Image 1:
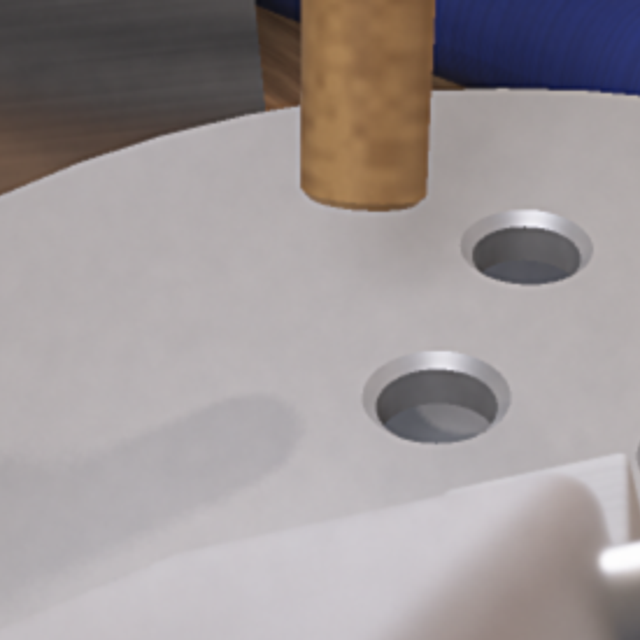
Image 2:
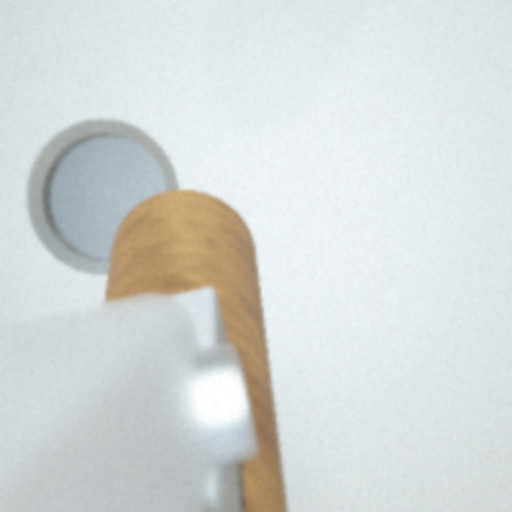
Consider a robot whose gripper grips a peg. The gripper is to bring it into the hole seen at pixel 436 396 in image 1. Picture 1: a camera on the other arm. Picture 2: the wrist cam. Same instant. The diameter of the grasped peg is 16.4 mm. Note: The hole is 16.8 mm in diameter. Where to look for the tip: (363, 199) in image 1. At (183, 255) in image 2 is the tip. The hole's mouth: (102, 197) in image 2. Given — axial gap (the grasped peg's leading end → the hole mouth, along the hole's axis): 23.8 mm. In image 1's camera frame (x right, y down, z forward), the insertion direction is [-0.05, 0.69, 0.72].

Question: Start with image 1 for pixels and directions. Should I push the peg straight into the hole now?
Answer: Not yet. Swing the peg's rear end 4 deg left and 20 deg toward the camera, pivoting on its tip. Shift the peg 8.7 mm right and 11.2 mm toward the camera. Then slide it straight in.
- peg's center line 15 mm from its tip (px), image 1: (366, 79)
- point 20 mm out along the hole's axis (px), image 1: (433, 272)
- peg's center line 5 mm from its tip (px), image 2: (183, 272)
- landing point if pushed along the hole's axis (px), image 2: (197, 250)
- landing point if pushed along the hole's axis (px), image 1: (371, 348)
